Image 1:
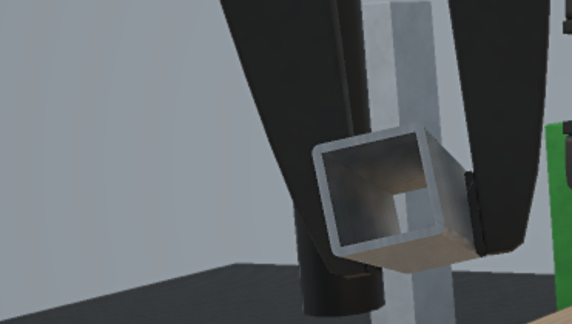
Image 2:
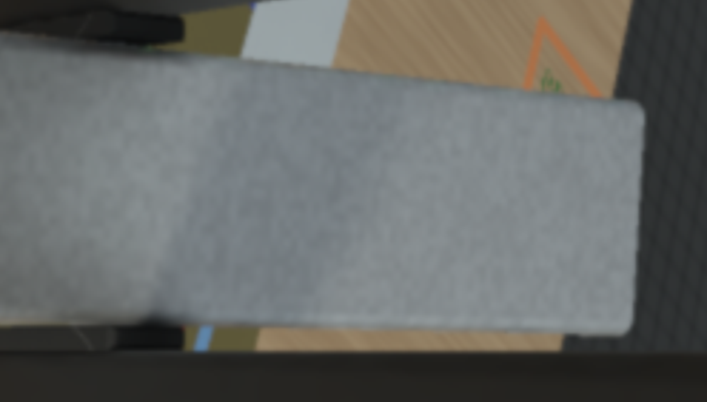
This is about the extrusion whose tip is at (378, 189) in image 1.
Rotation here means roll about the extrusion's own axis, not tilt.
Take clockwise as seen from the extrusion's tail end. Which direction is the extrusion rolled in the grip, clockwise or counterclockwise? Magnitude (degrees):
clockwise, 4°

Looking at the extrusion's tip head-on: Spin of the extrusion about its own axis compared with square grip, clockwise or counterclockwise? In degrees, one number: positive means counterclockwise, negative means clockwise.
4

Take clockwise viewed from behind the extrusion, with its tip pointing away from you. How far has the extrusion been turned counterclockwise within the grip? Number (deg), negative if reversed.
-4

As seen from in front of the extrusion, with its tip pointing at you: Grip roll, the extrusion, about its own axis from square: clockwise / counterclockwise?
counterclockwise
